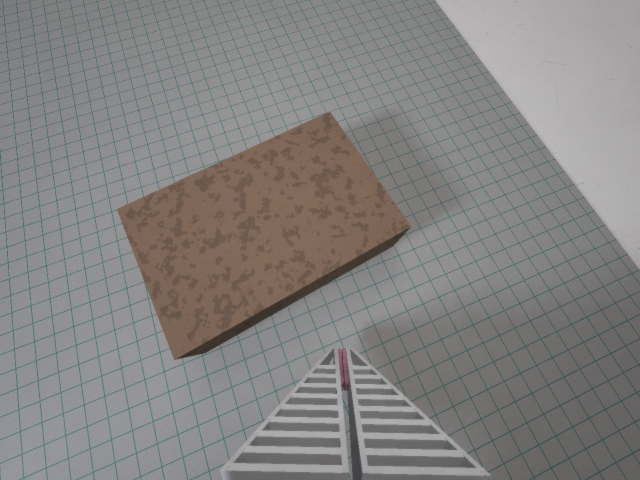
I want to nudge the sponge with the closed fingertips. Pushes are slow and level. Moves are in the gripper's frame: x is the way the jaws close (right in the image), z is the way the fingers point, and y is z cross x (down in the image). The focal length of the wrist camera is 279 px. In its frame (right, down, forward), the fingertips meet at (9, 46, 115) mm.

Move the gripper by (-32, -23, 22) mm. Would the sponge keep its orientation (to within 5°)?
No.

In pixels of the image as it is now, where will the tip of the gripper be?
(270, 274)
